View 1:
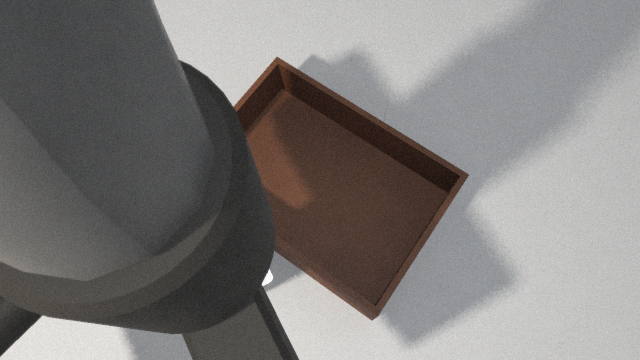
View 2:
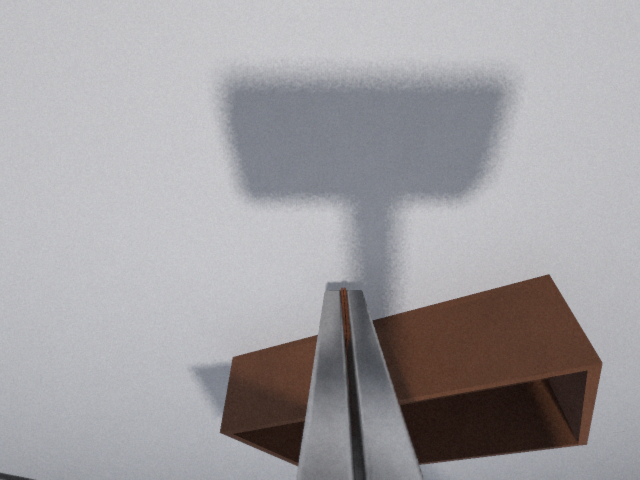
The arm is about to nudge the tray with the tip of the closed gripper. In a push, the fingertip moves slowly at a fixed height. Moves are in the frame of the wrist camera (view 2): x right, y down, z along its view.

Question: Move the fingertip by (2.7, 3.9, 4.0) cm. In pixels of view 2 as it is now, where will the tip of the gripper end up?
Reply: (391, 364)

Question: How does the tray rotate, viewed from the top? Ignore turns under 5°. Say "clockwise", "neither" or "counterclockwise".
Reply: neither
